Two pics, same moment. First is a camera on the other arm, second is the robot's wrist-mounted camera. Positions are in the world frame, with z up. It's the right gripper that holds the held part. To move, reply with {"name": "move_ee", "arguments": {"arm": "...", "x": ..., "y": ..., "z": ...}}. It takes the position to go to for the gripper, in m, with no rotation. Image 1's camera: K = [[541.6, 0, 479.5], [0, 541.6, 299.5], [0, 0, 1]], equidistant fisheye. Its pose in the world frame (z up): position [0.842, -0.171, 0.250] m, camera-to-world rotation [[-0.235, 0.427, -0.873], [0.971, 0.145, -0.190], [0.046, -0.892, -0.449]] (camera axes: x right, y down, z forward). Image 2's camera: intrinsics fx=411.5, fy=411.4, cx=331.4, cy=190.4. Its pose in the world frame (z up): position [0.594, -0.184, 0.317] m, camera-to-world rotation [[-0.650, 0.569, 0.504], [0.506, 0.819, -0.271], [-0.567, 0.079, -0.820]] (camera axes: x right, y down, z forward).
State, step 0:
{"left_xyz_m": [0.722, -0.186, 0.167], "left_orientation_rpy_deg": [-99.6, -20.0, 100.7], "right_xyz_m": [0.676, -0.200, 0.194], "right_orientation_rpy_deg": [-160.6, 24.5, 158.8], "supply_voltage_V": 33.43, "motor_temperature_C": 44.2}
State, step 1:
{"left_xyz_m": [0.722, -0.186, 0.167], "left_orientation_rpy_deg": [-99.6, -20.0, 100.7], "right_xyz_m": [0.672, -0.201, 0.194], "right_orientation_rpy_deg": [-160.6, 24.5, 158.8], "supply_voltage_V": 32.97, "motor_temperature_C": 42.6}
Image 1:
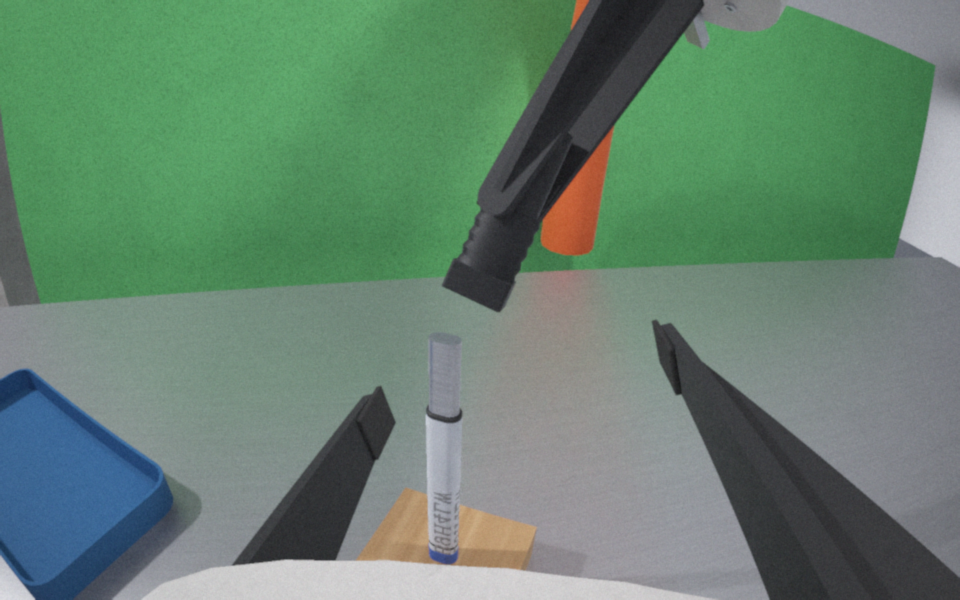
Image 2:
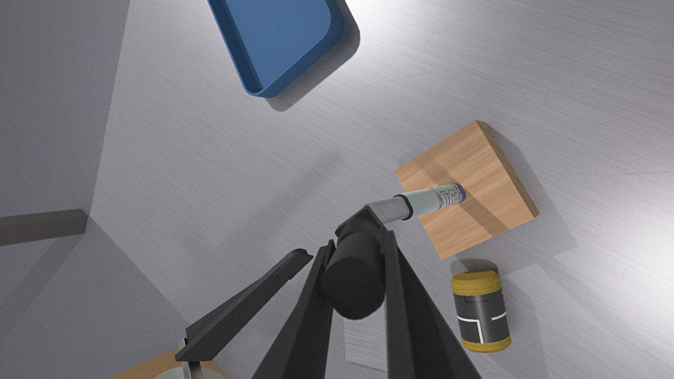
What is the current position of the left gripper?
[0.722, -0.186, 0.167]
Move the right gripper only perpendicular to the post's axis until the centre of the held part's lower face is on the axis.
{"name": "move_ee", "arguments": {"arm": "right", "x": 0.674, "y": -0.210, "z": 0.194}}
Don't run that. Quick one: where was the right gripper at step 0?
[0.676, -0.200, 0.194]
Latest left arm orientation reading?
[-99.6, -20.0, 100.7]
